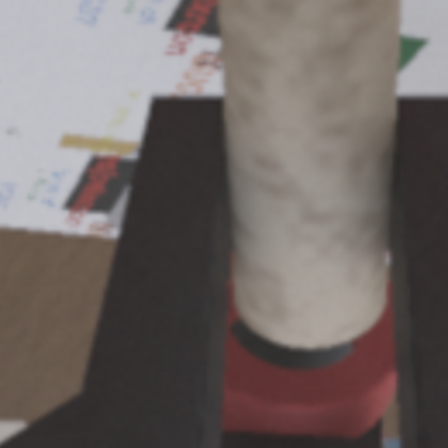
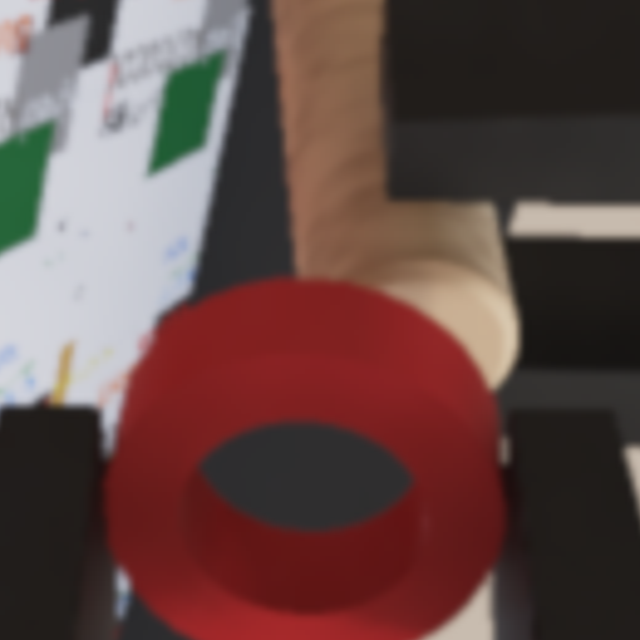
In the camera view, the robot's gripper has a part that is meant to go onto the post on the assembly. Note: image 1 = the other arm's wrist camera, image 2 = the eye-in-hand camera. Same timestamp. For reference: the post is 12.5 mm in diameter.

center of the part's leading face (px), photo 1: (296, 311)
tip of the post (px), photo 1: (310, 298)
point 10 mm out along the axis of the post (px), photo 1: (310, 378)
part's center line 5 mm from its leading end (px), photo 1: (290, 344)
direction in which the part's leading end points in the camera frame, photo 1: [0.12, -0.65, -0.75]
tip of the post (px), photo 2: (412, 355)
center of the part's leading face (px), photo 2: (308, 439)
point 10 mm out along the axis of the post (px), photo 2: (429, 475)
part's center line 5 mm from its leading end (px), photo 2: (304, 496)
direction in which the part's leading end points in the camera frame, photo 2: [0.05, -0.67, 0.74]
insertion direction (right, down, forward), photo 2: [-0.06, -0.76, 0.65]
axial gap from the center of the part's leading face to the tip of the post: 8.4 mm
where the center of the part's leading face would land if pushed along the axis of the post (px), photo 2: (300, 339)
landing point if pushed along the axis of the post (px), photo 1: (295, 243)

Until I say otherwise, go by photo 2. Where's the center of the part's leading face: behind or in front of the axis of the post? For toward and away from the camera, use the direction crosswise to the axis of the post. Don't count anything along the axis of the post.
in front

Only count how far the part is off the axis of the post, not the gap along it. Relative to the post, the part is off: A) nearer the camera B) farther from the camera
A

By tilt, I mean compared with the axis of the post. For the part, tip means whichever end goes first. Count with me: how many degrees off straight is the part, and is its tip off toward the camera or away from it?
8 degrees, away from the camera.

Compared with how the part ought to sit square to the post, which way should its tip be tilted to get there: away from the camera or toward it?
Toward it

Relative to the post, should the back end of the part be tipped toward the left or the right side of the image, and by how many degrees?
Toward the right side, 5 degrees

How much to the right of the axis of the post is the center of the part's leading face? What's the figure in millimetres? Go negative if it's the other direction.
-6.3

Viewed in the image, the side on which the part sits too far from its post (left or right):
Left

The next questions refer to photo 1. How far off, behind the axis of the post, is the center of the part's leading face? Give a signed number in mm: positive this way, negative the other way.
6.6

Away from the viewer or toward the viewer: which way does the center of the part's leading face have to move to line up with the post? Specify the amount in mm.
toward, 6.6 mm
